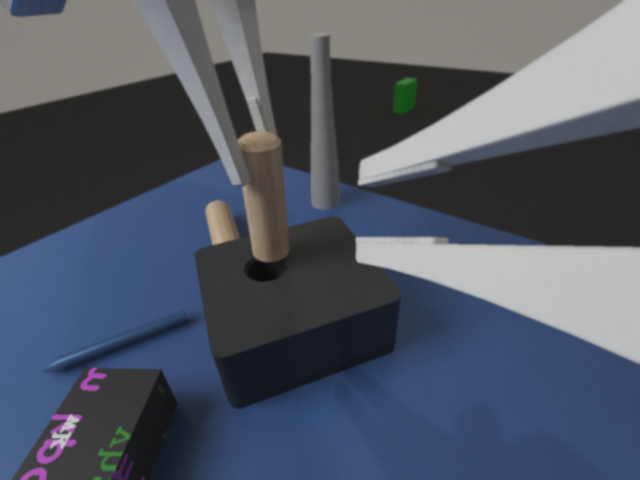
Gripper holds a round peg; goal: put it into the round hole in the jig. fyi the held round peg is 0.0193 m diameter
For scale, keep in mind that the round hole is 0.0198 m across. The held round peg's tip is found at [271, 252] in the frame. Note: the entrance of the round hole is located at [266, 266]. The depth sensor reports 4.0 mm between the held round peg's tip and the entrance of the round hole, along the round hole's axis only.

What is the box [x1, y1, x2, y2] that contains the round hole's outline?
[247, 255, 285, 279]
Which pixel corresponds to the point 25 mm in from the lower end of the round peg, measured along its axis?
[266, 212]
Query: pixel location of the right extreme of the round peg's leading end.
[286, 250]
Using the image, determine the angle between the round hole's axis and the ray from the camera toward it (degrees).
51
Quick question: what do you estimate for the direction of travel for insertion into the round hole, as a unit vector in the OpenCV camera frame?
[0.04, 0.81, 0.58]
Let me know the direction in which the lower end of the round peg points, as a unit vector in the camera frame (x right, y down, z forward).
[0.01, 0.80, 0.60]
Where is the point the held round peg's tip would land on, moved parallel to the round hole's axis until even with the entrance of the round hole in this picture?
[272, 258]
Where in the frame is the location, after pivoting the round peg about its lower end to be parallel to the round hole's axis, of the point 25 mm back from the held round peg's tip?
[265, 212]
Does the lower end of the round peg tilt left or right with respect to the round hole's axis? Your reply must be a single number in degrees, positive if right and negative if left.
-1
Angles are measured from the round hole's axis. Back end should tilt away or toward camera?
away
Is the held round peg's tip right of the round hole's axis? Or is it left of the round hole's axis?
Right
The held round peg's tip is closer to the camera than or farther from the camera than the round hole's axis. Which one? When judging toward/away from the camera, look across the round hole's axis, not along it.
Farther
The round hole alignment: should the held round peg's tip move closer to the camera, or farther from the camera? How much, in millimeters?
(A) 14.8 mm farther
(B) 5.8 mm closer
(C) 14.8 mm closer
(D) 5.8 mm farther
B
